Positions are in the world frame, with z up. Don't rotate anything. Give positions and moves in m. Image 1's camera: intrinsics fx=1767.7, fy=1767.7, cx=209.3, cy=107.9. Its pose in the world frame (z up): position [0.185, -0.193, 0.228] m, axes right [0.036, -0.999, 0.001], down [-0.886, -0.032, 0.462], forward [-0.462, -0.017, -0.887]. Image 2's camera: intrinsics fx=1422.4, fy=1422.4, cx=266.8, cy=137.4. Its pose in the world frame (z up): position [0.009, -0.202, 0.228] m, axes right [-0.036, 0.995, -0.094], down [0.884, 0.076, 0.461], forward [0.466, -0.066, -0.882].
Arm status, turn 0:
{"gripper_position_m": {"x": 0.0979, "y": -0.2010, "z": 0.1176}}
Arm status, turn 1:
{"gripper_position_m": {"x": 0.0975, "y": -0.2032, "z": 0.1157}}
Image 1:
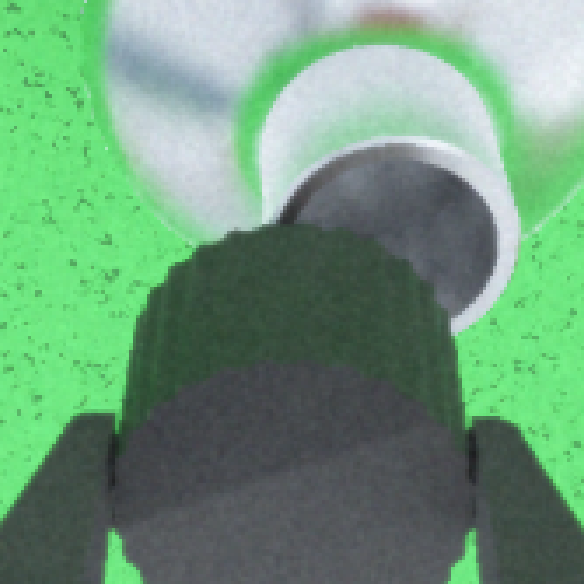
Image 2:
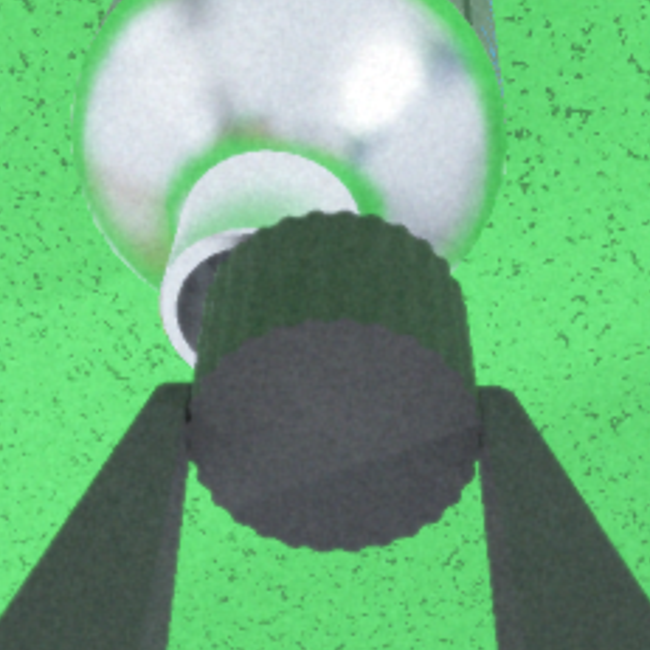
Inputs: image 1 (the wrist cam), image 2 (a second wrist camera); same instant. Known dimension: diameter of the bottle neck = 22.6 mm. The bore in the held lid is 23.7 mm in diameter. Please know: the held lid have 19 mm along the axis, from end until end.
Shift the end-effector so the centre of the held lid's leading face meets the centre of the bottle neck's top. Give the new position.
{"x": 0.1035, "y": -0.2122, "z": 0.1070}
